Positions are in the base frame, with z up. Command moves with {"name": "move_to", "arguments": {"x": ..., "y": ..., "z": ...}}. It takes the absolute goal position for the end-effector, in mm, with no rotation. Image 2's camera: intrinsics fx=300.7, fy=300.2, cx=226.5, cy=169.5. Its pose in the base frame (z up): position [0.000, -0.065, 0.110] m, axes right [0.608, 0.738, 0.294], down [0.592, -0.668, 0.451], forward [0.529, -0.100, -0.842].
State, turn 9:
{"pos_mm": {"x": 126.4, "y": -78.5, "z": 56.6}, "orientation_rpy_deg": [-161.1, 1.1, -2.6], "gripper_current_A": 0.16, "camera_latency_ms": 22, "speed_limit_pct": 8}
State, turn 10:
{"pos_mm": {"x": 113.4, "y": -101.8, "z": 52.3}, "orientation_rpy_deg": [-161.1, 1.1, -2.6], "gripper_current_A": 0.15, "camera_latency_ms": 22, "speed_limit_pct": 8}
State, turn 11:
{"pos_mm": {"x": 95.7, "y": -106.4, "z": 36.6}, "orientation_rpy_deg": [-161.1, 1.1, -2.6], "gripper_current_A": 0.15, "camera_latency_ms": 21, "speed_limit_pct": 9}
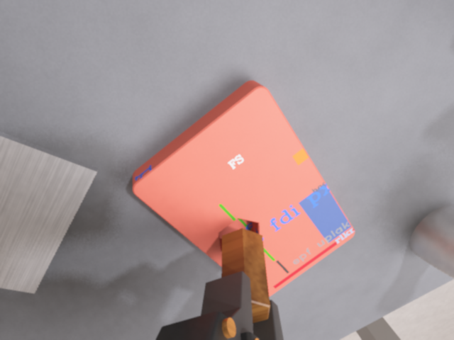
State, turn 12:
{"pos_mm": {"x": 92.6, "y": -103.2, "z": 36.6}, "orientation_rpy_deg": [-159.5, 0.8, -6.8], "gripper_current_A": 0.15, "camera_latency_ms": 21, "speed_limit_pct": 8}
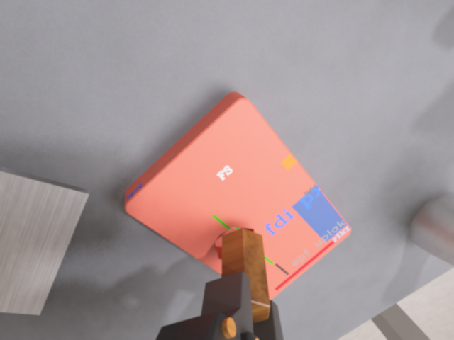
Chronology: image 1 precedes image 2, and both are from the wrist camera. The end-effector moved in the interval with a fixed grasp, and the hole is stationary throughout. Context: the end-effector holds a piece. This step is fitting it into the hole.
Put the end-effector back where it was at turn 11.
{"name": "move_to", "arguments": {"x": 95.7, "y": -106.4, "z": 36.6}}

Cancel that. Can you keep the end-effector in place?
{"name": "move_to", "arguments": {"x": 92.6, "y": -103.2, "z": 36.6}}

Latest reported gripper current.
0.15 A
